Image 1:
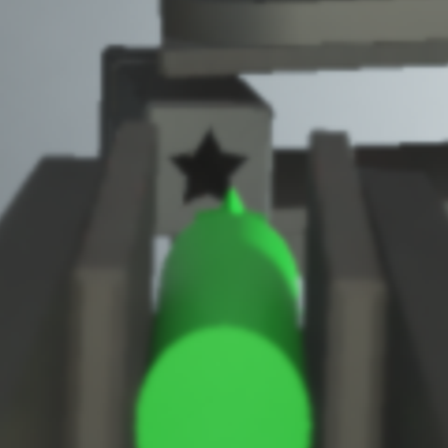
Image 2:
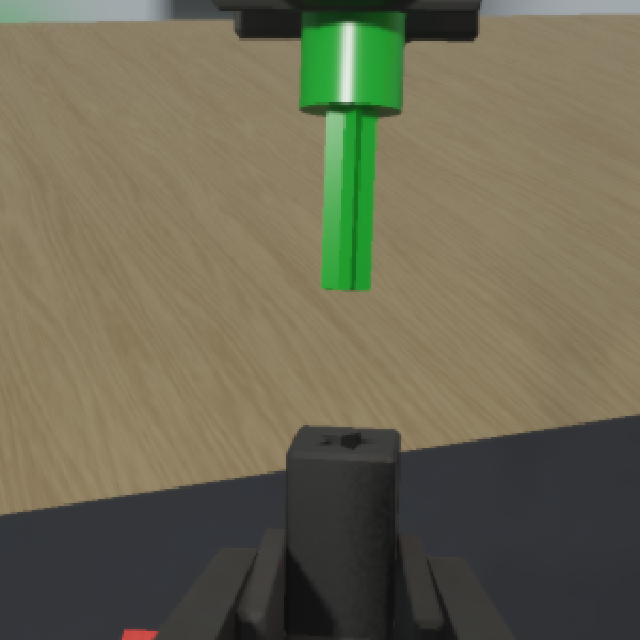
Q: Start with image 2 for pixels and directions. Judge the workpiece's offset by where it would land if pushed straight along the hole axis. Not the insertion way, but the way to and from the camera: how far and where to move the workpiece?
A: 0.8 mm closer to the camera
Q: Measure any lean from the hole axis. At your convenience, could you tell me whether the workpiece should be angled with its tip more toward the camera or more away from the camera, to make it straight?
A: Away
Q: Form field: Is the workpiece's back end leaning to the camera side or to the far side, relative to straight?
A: The back end leans 11° to the far side.
